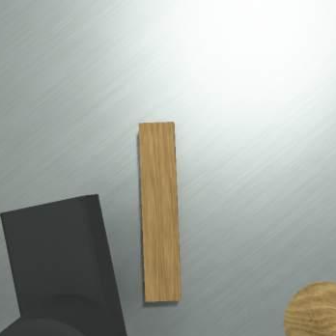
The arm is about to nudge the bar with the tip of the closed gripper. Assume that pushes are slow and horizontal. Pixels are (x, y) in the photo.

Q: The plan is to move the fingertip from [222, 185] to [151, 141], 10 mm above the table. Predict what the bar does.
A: It slides, and turns counterclockwise by about 15° (seen from above).
